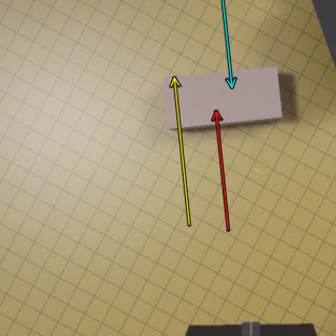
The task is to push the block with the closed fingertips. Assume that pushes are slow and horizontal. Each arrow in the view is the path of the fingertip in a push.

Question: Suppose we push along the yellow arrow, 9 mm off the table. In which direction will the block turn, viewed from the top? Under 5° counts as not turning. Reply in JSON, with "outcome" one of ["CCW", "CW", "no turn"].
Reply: {"outcome": "CW"}
